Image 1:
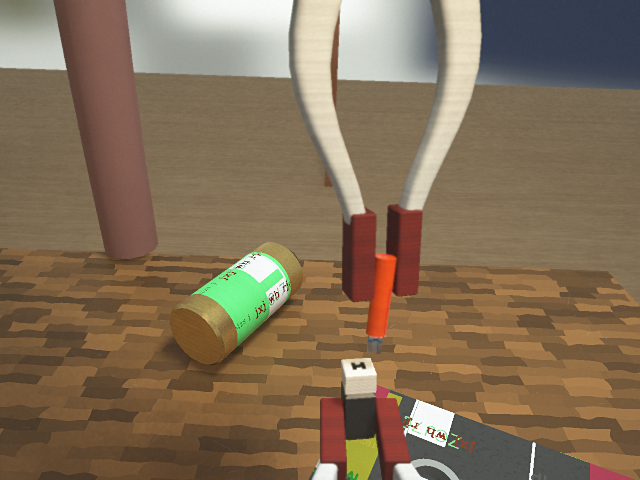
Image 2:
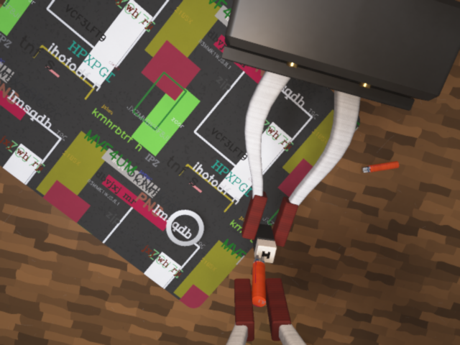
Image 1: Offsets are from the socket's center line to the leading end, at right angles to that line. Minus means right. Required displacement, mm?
4.7 mm

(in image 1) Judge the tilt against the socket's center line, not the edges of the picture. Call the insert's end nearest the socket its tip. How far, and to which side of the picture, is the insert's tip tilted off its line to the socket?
5° to the left
